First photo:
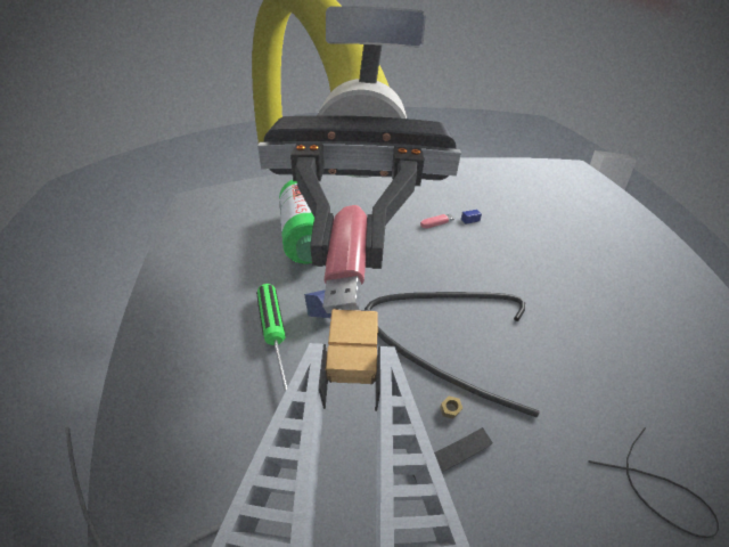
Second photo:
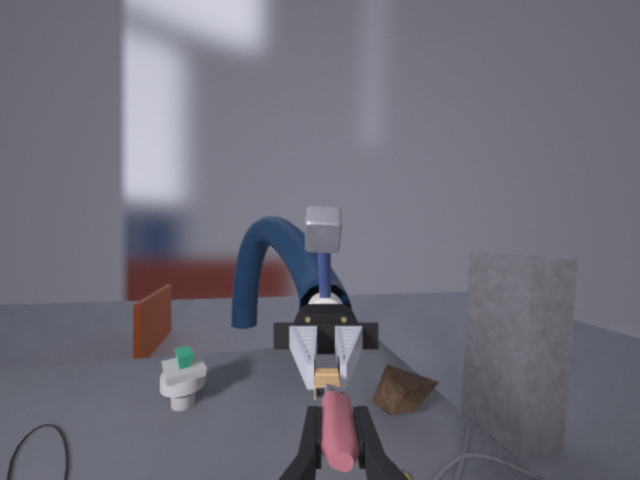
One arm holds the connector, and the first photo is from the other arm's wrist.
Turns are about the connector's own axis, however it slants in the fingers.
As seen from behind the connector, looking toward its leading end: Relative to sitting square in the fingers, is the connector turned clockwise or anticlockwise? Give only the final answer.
Clockwise
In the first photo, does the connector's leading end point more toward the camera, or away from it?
Toward
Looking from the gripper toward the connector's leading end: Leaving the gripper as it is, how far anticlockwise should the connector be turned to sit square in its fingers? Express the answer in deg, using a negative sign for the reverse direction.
+17
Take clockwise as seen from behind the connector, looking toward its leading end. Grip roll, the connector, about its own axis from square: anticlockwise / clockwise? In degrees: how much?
Clockwise, 17 degrees
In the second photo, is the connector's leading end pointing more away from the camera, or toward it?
Away
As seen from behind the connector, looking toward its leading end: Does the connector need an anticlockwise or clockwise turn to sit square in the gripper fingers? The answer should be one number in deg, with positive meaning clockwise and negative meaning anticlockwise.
-17
